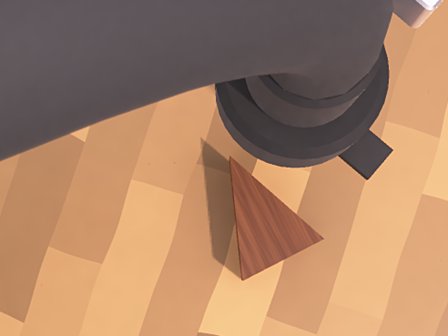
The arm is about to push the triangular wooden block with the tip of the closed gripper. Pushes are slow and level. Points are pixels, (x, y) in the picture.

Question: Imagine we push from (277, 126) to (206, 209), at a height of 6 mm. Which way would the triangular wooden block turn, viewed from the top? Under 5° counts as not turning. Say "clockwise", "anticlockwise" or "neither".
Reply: anticlockwise
